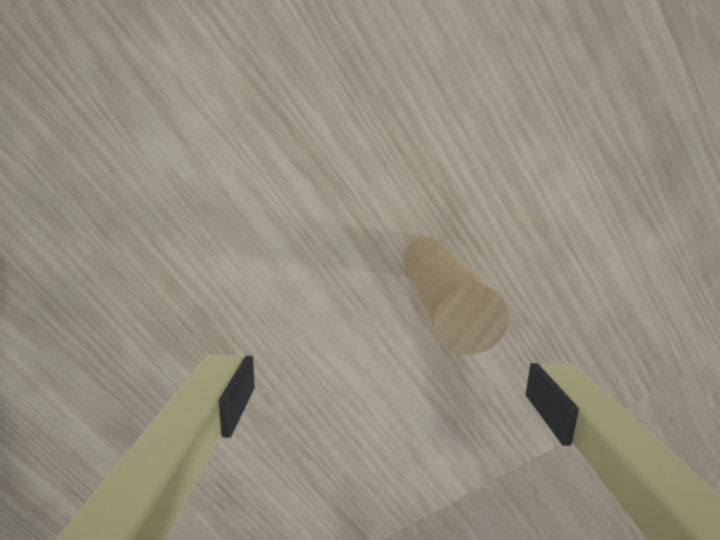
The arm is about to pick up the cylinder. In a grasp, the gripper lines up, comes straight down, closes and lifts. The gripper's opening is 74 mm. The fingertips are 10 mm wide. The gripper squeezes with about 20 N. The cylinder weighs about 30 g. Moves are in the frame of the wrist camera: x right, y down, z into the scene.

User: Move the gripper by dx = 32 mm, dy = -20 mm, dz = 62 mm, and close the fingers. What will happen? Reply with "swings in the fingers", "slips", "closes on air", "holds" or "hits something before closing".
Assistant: holds

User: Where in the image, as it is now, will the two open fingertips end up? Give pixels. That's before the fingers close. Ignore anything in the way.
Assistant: (368, 286) and (537, 291)
